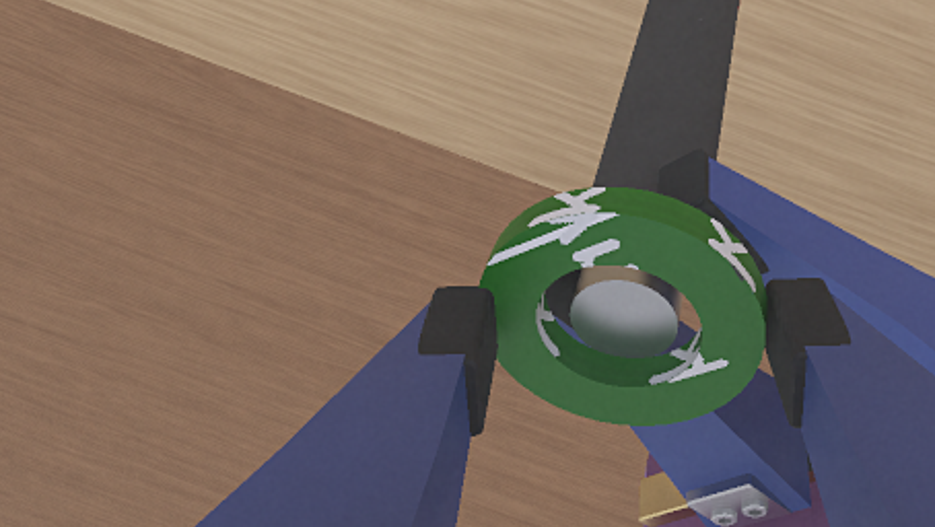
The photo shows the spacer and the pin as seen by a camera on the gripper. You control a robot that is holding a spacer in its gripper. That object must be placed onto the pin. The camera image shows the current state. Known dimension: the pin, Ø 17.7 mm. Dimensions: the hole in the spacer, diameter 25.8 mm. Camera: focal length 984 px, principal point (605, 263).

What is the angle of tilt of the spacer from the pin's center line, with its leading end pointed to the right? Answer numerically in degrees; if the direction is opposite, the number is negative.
0
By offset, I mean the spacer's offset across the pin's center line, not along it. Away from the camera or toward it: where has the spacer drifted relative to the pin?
Toward it
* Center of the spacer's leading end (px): (624, 300)
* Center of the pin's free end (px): (623, 321)
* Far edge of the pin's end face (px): (615, 358)
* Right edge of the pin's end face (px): (676, 333)
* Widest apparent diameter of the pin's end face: 109 px
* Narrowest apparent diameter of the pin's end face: 77 px
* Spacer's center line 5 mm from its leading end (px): (619, 322)
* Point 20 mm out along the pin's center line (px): (602, 415)
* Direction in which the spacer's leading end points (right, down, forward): [0.17, -0.64, 0.75]
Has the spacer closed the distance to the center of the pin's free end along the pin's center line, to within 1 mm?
Yes
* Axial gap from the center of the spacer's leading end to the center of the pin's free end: 0.2 mm
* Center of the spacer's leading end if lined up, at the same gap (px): (623, 322)
